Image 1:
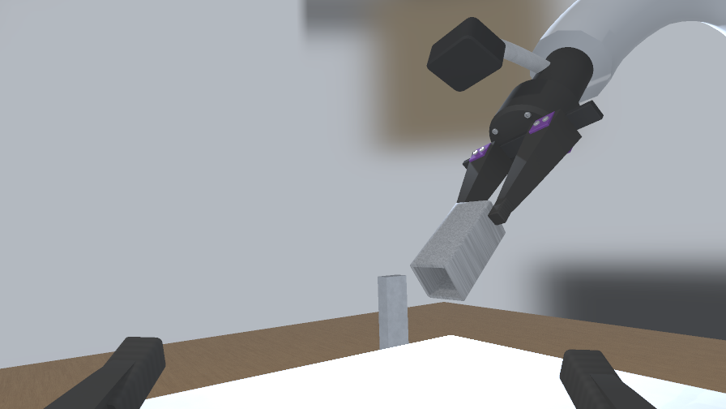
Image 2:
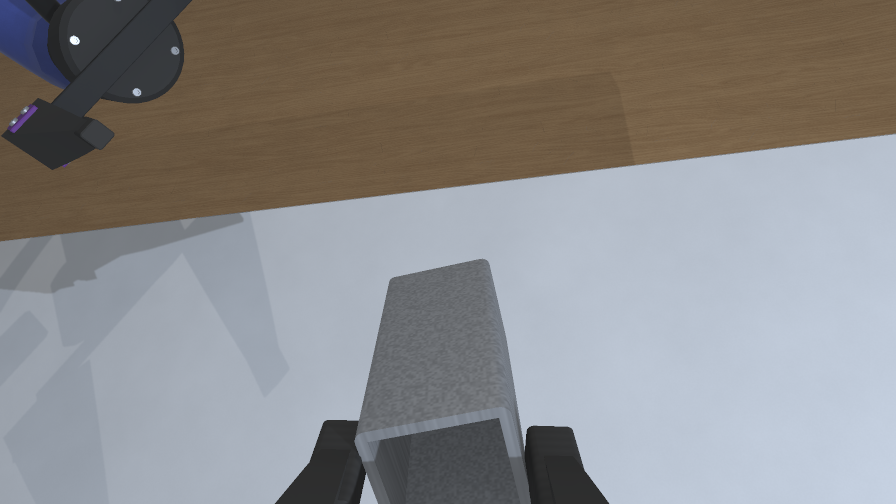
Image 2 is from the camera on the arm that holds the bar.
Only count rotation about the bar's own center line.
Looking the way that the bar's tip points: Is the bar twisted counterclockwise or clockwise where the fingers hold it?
Counterclockwise
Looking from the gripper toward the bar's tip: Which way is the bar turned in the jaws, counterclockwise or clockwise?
Counterclockwise
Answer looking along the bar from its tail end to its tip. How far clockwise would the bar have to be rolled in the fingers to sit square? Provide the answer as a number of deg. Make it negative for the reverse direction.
15
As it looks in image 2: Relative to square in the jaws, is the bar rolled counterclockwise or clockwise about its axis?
Counterclockwise
